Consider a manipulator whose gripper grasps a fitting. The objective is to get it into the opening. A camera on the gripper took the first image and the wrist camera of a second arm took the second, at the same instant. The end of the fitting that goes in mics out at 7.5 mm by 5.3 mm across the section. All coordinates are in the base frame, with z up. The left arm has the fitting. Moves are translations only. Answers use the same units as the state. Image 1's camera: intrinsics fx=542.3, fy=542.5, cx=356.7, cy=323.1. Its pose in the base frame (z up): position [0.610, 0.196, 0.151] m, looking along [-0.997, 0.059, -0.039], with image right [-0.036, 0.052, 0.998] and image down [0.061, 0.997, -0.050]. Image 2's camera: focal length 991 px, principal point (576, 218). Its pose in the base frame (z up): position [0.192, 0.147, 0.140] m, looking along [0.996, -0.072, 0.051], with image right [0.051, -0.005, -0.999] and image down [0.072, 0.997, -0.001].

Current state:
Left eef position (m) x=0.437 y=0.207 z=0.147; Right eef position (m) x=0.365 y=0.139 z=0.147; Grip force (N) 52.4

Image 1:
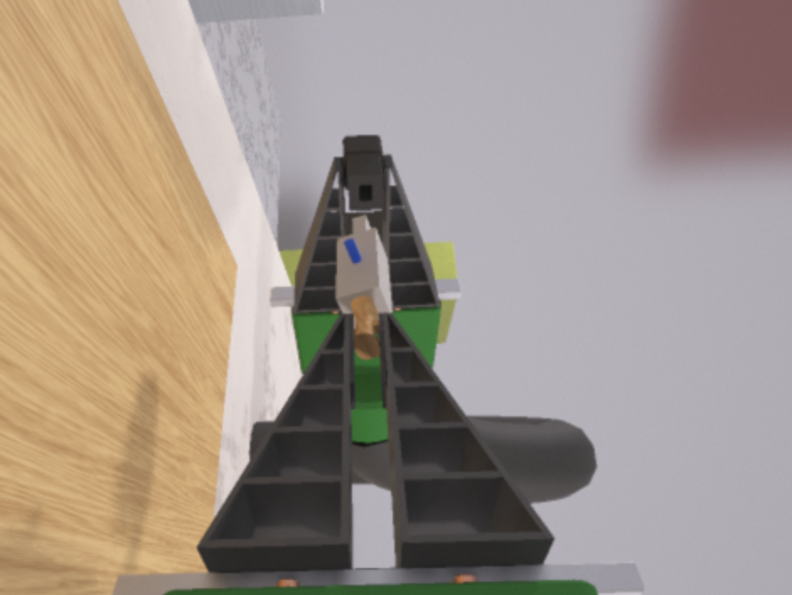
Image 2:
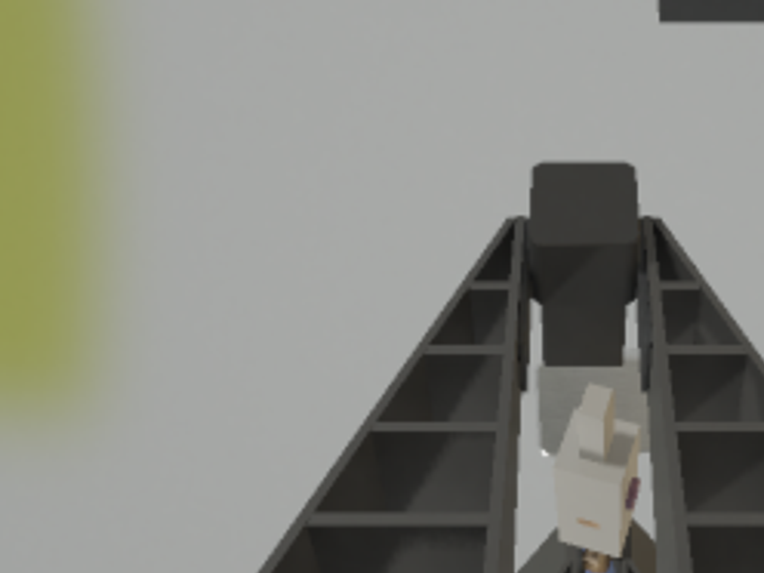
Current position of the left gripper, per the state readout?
x=0.437 y=0.207 z=0.147
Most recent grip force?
52.4 N
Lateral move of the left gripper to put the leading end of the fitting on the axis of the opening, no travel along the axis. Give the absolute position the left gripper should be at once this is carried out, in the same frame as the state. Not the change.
x=0.438 y=0.205 z=0.150
